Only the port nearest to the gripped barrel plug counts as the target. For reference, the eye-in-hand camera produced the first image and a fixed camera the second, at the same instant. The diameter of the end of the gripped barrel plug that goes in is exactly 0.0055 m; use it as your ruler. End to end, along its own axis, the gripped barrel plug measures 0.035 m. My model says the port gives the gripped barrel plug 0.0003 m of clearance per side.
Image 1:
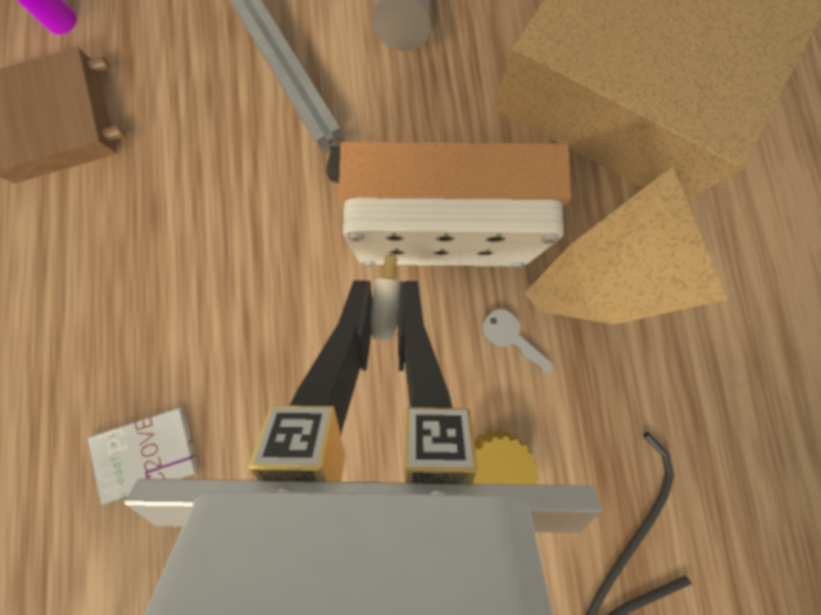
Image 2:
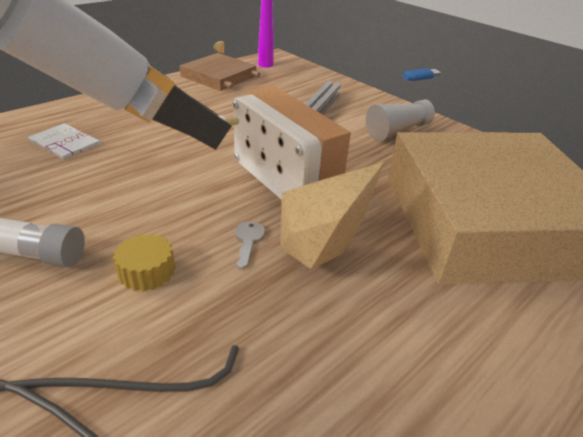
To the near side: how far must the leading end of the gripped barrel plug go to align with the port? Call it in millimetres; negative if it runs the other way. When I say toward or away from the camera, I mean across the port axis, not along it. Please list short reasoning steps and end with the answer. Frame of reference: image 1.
Image 1: tip at (391, 255), port at (394, 238)
Image 2: tip at (238, 120), port at (247, 117)
Let g be the gap along the axis, d the offset away from image 1's camera, and s the offset to the right in image 1
s ≈ -1.3 mm
In image 1 it looks 7.2 mm out along the axis: 0.95 g + 0.32 d = 7.2
In image 2 it looks 0.2 mm across the axis (down is positive): 0.84 d + 0.54 s = 0.2
Solving: g = 7.2 mm, d = 1.1 mm
=> 1.1
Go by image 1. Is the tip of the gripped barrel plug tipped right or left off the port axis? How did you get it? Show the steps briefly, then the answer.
Tip at (391, 255)
30 mm back along its center line: (383, 327)
If it were straight, that would be at (389, 327)
The difference has a component of 6.4 px left
At about 2.47 px/mm, that's 6.4 / 2.47 = 2.6 mm
Its tail end leans asin(2.6 / 30) = 5° that way, so its tip points right
=> Right
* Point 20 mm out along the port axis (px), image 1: (393, 285)
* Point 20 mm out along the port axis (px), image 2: (223, 123)
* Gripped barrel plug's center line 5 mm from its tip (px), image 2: (231, 121)
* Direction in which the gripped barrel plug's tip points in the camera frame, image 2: [0.86, -0.29, 0.42]
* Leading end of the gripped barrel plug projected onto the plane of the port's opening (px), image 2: (246, 118)
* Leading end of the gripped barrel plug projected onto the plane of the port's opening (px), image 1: (391, 238)
